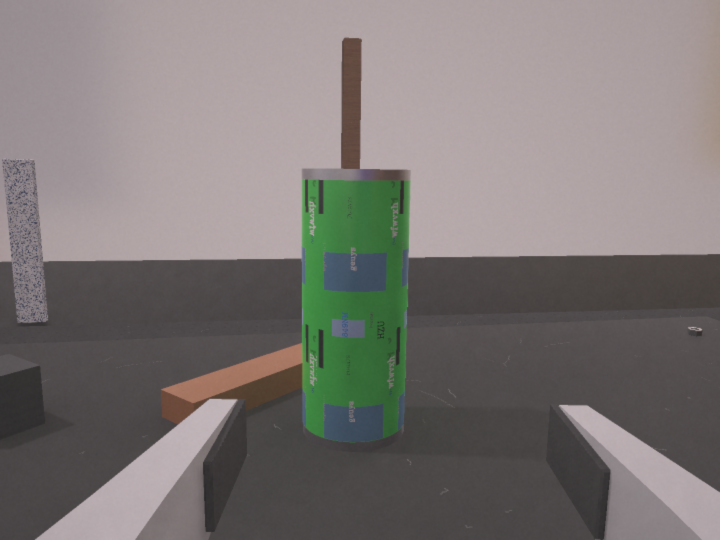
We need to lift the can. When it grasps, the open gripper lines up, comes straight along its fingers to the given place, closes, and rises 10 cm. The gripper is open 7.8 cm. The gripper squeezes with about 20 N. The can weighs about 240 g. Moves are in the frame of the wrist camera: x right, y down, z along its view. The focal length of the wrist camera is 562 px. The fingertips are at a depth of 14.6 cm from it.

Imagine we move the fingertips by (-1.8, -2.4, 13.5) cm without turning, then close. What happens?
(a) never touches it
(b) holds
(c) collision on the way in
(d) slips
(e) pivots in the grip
b

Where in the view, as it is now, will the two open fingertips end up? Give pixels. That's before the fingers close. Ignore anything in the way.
(266, 303) and (422, 305)

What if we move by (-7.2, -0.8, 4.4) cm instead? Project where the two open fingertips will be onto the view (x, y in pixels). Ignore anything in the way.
(59, 366) and (289, 370)
